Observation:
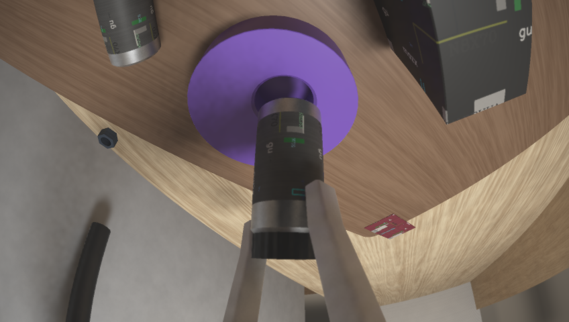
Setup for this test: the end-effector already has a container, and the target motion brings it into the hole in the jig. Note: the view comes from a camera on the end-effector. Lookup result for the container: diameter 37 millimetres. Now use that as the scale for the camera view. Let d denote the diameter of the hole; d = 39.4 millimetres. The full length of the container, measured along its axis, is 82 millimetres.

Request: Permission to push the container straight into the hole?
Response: No. Swing the container's back end 20 degrees toward the viewer, pivoting on its leading end. Move the container 3.4 mm to the left and 4.5 mm away from the viewer. Then slide it straight in.
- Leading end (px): [289, 113]
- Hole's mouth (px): [284, 103]
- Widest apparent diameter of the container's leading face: 55 px
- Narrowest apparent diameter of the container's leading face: 30 px
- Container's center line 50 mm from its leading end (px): [288, 196]
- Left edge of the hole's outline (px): [254, 104]
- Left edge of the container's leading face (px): [262, 113]
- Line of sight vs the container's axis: 57 degrees
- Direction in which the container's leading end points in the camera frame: [0.02, -0.93, 0.37]
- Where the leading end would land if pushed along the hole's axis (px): [289, 97]
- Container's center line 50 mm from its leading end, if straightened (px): [291, 181]
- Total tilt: 20 degrees
